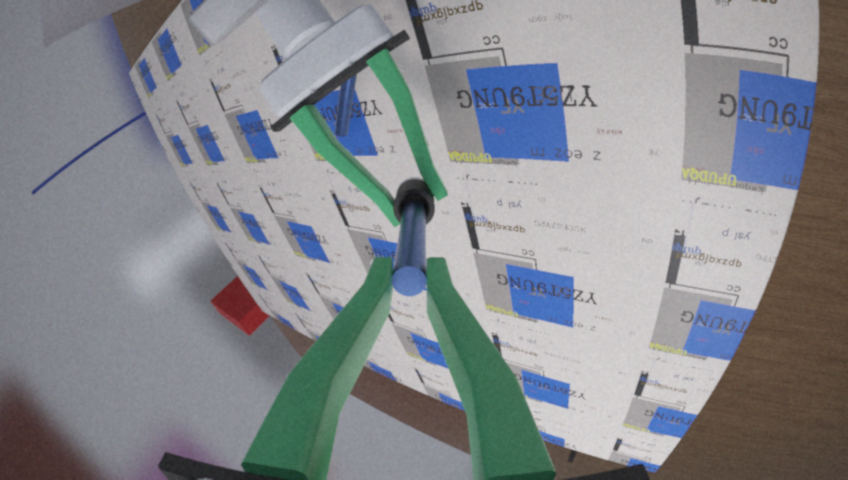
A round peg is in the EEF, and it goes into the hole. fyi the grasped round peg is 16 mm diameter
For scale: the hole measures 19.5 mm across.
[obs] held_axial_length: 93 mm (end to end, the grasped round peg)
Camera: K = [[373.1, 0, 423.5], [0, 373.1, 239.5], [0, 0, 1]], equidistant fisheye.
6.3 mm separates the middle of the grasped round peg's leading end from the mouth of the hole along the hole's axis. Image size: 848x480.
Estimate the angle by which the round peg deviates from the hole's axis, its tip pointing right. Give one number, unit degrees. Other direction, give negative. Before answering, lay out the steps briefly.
Tip at (413, 212)
50 mm back along its center line: (411, 242)
If it were straight, that would be at (411, 242)
The difference has a component of 0.0 px left
At about 1.78 px/mm, that's 0.0 / 1.78 = 0.0 mm
Its rear end leans asin(0.0 / 50) = 0° that way
Answer: 0
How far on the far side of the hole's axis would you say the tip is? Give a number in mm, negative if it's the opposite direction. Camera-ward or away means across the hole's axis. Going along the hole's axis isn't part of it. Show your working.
Tip at (413, 212), hole at (414, 209)
Gap along the axis ≈ 6.3 mm
Pushed straight in, it lands at (414, 209)
Its miss has a component of 0.0 px farther from the camera
Scale that way ≈ 1.35 px/mm
Offset = 0.0 / 1.35 = 0.0 mm
Answer: 0.0
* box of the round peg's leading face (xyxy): [402, 201, 425, 223]
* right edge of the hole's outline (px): (428, 210)
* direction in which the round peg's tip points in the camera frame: [0.00, -0.41, 0.91]
